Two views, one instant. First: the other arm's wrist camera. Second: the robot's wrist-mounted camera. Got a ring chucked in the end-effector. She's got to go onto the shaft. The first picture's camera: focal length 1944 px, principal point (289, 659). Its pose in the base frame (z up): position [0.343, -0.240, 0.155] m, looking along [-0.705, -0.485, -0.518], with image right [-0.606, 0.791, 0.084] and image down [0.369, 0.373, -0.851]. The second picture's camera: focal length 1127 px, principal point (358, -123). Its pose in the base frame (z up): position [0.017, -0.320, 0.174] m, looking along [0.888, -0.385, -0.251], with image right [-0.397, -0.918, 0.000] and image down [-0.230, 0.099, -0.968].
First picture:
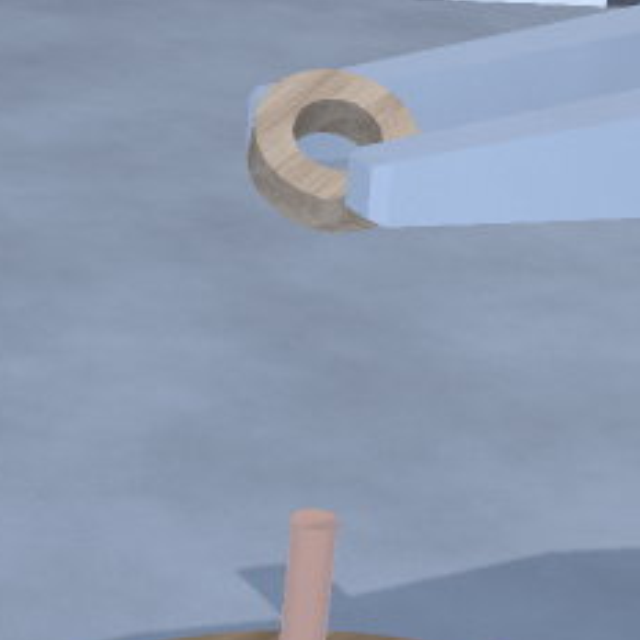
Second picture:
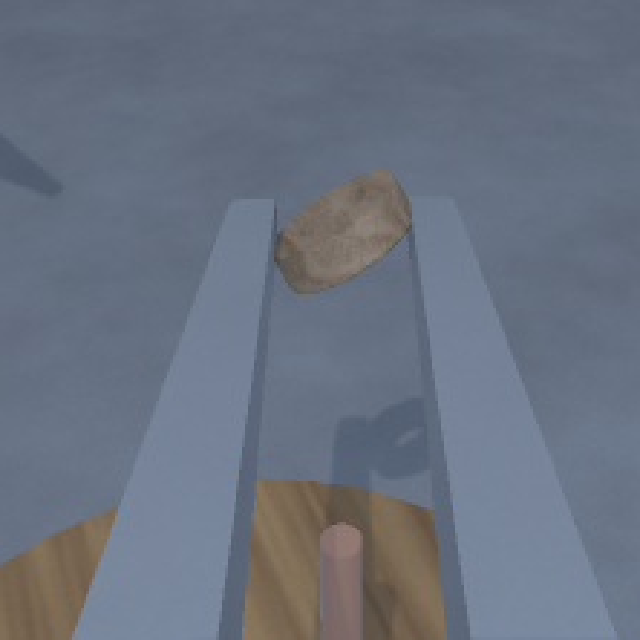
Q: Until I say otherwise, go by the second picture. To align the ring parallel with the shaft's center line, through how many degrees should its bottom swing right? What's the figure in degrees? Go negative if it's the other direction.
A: -30.3

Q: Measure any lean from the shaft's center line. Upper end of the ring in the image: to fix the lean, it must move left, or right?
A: right

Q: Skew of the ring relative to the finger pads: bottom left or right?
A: Right

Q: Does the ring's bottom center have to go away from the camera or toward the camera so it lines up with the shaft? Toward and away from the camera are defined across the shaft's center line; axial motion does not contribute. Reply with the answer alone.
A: Toward

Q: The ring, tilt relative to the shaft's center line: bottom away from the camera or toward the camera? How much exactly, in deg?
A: 12.1° toward

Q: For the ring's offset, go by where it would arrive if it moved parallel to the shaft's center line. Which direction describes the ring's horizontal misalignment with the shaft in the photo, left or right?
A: Right
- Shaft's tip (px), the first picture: (315, 519)
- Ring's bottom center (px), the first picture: (328, 167)
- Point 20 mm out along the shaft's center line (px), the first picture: (328, 384)
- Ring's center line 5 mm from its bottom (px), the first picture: (336, 140)
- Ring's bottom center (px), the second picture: (353, 248)
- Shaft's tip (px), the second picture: (341, 540)
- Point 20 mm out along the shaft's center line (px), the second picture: (340, 428)
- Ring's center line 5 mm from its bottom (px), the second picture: (335, 219)
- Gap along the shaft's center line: 48.5 mm
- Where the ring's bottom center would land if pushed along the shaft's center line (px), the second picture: (353, 529)
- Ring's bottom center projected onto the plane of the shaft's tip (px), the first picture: (295, 515)

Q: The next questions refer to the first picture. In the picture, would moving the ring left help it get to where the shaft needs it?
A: No

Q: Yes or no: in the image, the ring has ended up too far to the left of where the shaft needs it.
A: Yes
